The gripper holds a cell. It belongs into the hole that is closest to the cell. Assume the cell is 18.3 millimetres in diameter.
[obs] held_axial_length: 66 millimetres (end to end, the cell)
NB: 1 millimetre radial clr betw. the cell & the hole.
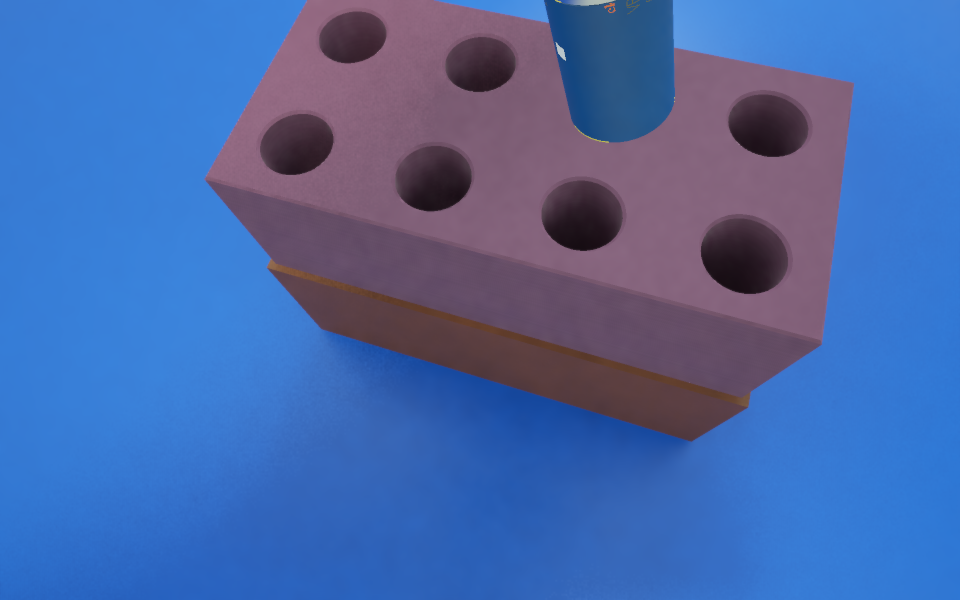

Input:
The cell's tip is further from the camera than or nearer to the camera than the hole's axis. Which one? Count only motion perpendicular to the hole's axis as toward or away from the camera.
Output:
nearer

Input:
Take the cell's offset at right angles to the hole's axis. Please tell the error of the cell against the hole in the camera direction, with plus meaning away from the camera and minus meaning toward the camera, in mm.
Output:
-3.1 mm

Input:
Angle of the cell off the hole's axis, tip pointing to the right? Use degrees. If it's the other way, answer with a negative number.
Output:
15

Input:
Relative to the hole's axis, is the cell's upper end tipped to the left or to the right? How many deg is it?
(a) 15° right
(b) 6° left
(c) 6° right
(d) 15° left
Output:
d

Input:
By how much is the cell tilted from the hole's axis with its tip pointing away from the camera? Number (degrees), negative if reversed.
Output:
-2

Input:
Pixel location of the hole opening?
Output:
(582, 213)

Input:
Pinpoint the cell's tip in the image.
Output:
(621, 103)

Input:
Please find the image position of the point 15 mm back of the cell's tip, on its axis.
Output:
(612, 35)

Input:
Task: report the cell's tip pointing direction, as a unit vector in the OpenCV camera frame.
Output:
[0.29, 0.45, 0.85]

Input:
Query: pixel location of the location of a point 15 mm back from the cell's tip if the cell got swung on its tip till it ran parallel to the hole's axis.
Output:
(636, 38)

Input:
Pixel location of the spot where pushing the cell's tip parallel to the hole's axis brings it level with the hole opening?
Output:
(592, 226)
